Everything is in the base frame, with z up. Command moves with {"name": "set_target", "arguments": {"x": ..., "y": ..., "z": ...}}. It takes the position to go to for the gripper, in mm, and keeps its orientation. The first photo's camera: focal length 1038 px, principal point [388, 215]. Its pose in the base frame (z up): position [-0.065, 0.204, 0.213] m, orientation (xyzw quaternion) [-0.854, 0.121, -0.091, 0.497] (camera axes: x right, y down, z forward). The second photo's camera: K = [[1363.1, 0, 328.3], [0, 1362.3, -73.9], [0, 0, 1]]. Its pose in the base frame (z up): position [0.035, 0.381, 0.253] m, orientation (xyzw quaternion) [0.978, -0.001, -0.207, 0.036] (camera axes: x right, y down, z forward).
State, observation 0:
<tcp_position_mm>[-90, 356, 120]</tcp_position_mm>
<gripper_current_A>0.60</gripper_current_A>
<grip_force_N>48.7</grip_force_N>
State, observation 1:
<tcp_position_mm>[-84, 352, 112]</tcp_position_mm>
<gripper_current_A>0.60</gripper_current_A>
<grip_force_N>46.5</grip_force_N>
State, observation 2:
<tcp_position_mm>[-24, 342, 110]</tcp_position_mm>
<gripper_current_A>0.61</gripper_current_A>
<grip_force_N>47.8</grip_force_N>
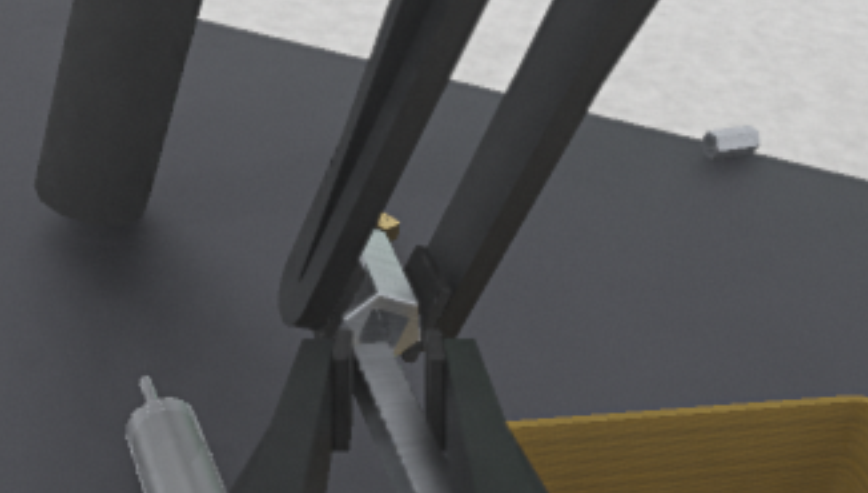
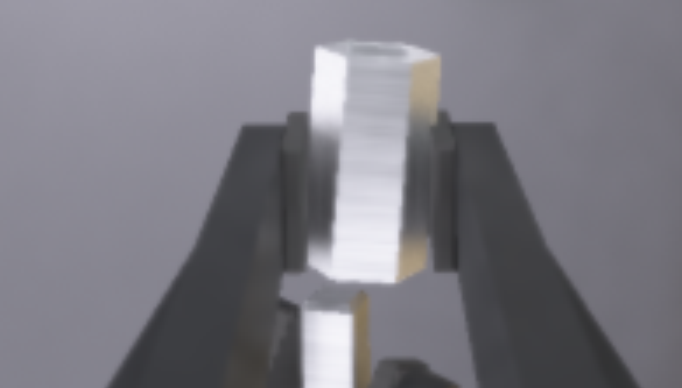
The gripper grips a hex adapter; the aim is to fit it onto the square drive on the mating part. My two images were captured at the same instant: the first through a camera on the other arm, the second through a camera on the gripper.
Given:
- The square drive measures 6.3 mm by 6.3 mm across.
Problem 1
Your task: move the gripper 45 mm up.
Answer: {"name": "set_target", "arguments": {"x": -24, "y": 342, "z": 155}}

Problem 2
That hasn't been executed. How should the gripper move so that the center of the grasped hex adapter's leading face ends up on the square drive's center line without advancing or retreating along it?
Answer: {"name": "set_target", "arguments": {"x": -28, "y": 342, "z": 109}}

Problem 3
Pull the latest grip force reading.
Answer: 47.8 N
